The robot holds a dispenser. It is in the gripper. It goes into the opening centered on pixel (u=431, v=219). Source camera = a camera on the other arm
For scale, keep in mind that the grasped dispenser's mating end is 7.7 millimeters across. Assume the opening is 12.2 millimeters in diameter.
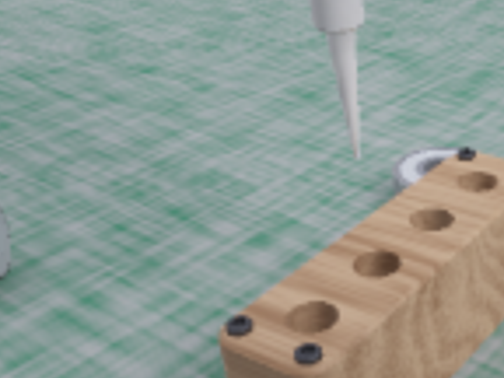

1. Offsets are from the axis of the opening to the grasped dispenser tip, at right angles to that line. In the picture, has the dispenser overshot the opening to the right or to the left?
It has overshot to the left.
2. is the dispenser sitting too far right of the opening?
no
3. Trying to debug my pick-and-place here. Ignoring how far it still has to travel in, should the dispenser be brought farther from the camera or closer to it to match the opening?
Closer
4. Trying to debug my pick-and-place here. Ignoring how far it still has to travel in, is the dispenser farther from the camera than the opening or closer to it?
Farther
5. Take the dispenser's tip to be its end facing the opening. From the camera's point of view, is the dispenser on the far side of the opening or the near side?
The far side
